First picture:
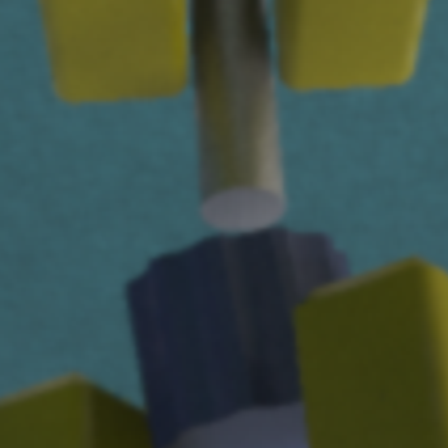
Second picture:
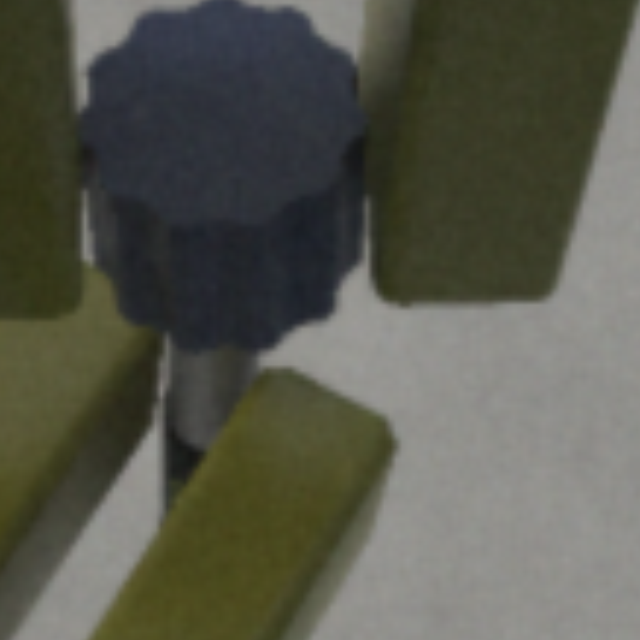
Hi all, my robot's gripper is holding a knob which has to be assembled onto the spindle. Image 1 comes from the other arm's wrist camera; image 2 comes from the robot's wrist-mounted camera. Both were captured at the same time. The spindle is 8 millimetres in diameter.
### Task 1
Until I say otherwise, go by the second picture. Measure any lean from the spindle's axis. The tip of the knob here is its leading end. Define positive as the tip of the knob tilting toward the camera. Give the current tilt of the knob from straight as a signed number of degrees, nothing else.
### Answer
9
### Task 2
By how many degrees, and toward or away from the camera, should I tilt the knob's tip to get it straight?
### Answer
9 degrees, away from the camera.
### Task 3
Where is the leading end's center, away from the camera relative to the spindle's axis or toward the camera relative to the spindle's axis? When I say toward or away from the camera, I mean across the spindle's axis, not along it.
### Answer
Toward
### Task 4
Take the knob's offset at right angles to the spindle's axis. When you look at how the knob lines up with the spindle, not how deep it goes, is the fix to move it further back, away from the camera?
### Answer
Yes
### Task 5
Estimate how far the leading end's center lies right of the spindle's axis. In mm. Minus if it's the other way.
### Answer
+0.7
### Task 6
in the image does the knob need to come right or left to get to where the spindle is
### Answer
left
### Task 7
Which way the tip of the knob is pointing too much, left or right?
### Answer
It points too much to the right.
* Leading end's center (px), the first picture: (234, 276)
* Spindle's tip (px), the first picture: (243, 209)
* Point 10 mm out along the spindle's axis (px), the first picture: (250, 302)
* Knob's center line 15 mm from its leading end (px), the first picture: (265, 429)
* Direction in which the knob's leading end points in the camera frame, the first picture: [-0.17, -0.90, 0.41]
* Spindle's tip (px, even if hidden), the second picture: (217, 267)
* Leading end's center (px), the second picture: (227, 241)
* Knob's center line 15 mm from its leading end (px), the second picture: (220, 119)
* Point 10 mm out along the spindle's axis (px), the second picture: (219, 210)
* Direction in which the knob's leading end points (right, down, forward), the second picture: [0.07, 0.49, 0.87]
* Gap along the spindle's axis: 7.7 mm
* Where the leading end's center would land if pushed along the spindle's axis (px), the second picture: (226, 284)
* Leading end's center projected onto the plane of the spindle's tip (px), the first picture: (229, 205)
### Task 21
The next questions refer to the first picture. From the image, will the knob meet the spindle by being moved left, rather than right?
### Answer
No
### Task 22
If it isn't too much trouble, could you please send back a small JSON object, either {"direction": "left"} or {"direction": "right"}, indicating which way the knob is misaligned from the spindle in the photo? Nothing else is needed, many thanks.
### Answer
{"direction": "left"}
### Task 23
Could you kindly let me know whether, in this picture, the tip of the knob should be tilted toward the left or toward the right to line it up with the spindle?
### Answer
The tip should be tilted toward the right.
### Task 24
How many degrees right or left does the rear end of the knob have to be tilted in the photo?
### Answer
7° left.
